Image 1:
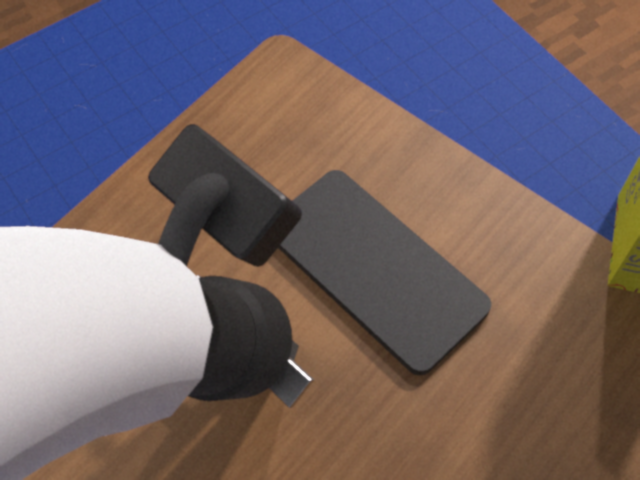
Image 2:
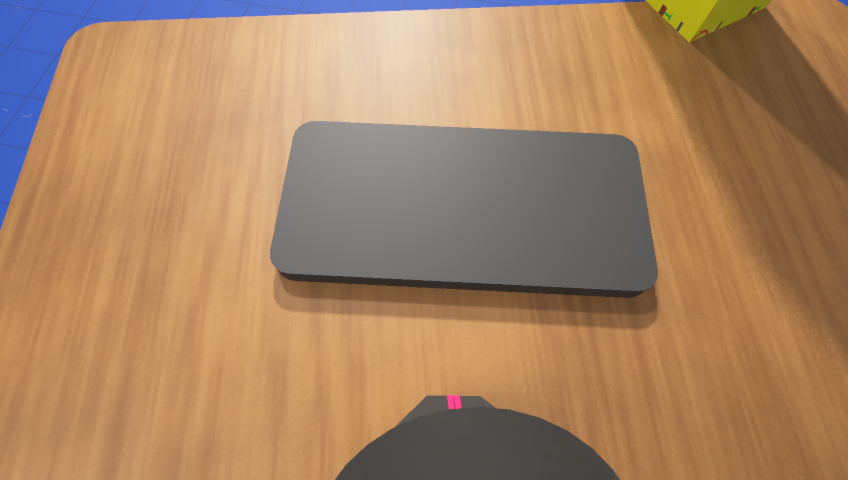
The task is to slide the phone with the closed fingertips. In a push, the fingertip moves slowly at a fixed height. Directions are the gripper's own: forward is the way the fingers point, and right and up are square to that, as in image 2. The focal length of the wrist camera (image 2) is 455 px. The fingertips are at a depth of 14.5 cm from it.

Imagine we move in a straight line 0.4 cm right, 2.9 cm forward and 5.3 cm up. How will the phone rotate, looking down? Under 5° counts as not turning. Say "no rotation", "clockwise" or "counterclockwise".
no rotation
